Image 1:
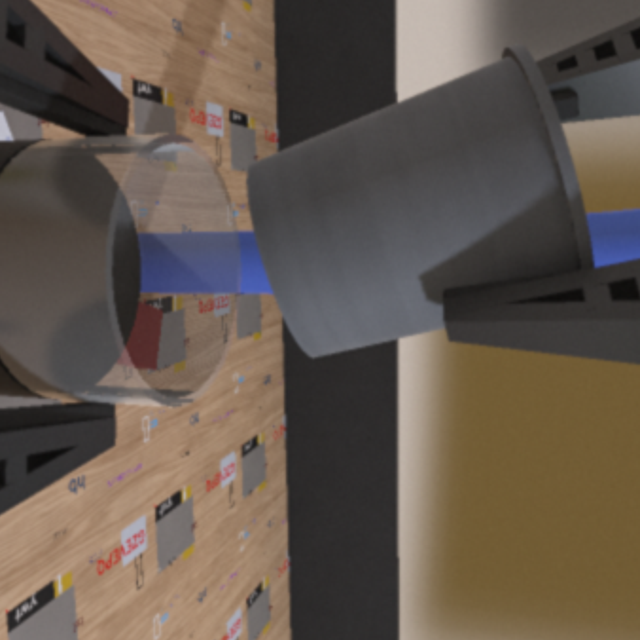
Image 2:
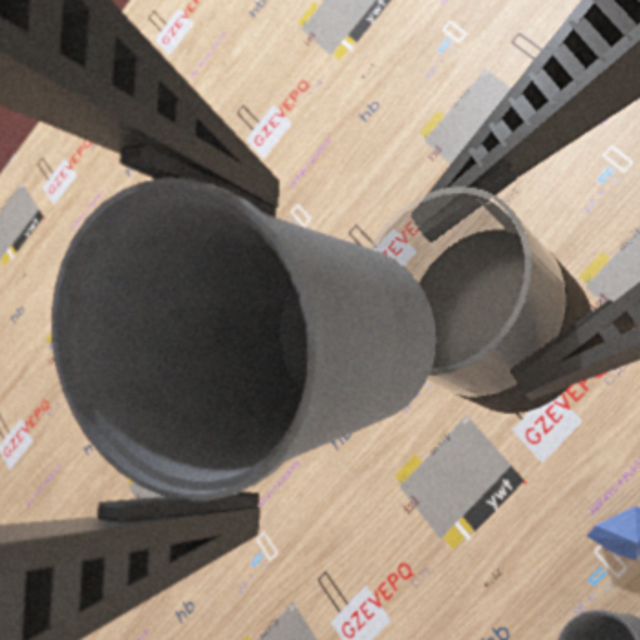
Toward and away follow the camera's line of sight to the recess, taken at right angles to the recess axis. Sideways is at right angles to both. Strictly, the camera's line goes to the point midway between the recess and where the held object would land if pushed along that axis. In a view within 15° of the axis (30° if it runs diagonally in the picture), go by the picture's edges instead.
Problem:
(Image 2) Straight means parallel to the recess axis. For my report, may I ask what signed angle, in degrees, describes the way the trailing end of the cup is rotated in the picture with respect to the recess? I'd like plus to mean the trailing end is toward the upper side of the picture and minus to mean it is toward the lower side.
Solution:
-13°
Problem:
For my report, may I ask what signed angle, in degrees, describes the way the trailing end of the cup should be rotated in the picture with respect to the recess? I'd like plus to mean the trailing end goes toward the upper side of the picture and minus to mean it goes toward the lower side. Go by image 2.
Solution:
+13°
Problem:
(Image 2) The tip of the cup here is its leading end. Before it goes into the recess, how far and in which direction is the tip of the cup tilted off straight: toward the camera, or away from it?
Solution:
15° away from the camera
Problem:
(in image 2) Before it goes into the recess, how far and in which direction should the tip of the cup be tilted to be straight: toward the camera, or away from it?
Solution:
15° toward the camera
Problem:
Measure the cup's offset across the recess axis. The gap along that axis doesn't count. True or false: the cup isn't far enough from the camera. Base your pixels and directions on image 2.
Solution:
False
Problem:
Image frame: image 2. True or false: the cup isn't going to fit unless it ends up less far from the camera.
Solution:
True
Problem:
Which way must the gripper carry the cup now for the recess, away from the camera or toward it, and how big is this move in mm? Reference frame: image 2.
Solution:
Toward the camera, 4.1 mm.
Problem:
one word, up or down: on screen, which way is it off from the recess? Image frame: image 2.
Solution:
down
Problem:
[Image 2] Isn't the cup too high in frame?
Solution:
No
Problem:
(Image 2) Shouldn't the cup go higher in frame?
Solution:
Yes
